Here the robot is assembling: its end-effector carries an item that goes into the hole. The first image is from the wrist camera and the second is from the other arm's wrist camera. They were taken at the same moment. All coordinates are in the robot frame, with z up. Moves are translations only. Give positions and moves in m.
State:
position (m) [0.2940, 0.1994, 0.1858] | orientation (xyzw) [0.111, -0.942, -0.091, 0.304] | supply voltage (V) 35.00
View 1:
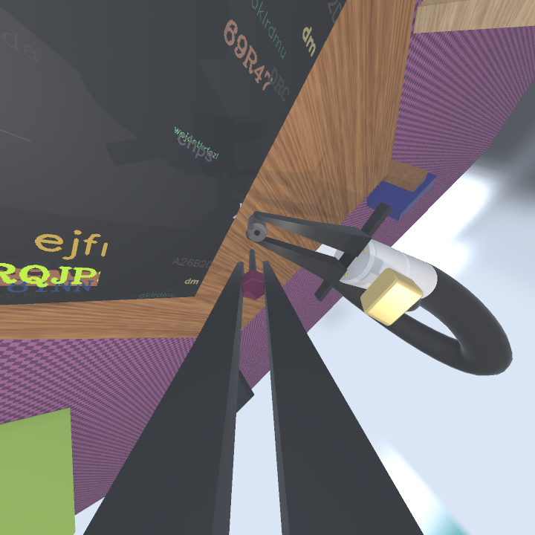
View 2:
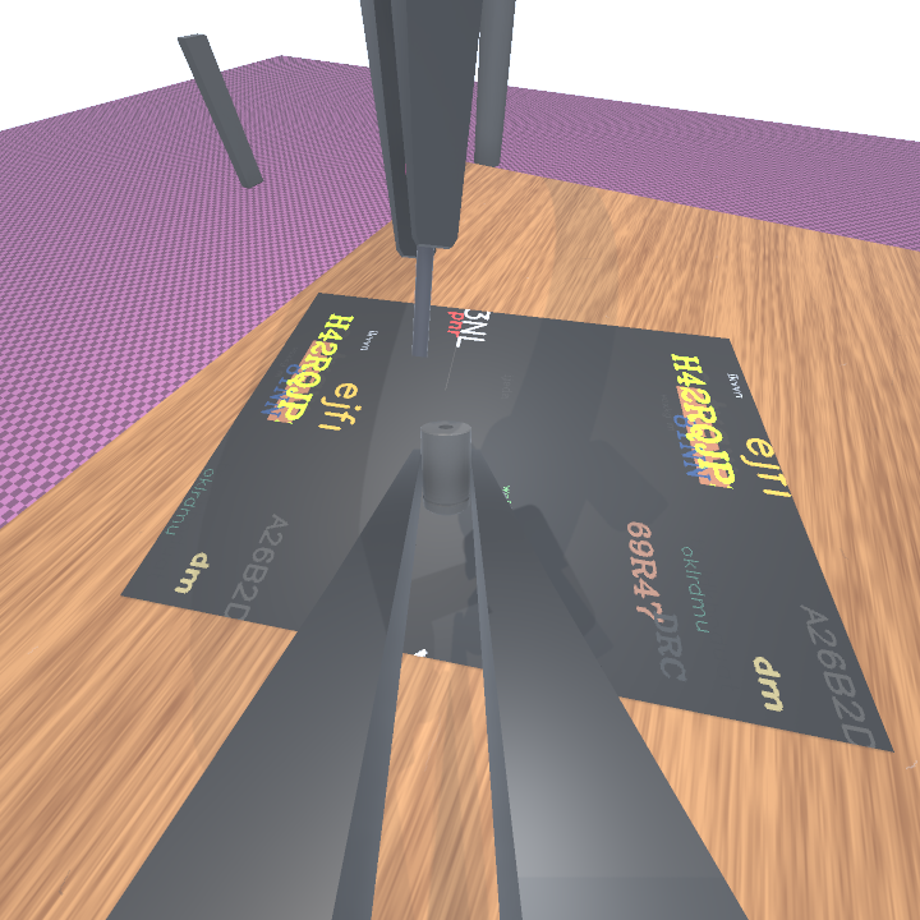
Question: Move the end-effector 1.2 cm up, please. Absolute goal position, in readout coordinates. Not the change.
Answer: [0.2940, 0.1994, 0.1978]
